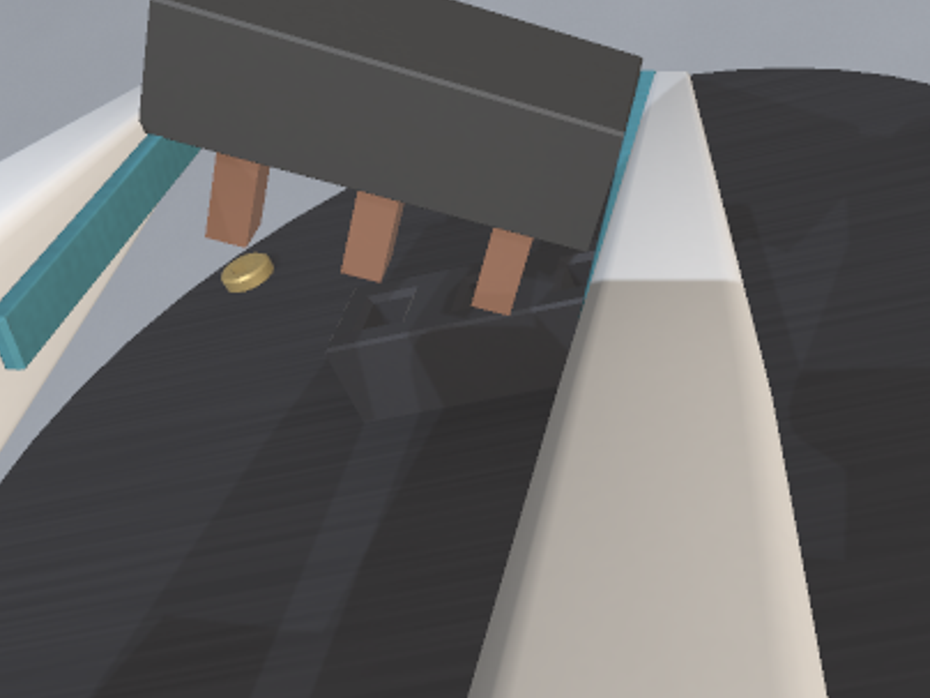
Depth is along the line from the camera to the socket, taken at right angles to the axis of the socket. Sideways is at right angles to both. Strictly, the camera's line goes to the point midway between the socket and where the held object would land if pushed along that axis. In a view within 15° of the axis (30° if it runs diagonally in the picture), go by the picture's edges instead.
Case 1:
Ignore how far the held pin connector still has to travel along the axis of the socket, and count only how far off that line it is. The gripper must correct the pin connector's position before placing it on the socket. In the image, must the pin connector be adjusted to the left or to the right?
To the right

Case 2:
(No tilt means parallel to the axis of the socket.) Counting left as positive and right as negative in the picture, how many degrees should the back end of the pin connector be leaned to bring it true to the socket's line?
28°

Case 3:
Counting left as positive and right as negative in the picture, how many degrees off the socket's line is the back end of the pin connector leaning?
-28°

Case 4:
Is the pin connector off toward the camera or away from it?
toward

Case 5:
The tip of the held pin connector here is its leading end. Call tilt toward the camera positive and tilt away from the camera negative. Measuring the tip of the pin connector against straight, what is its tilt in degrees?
-18°

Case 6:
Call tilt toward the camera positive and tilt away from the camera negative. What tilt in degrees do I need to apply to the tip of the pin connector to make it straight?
+18°

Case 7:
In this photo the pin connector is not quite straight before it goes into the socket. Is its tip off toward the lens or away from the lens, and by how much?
Away from the lens, 18°
